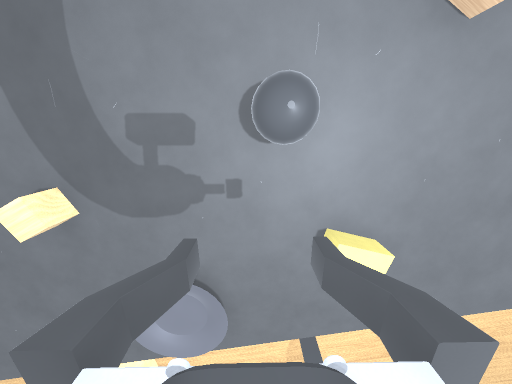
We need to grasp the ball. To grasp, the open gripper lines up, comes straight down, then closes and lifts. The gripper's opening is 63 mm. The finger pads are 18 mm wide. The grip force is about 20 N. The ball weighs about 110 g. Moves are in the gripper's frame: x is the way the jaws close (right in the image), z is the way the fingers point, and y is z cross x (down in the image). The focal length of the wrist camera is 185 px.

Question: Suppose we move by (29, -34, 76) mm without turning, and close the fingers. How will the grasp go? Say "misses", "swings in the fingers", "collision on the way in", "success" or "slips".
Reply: misses
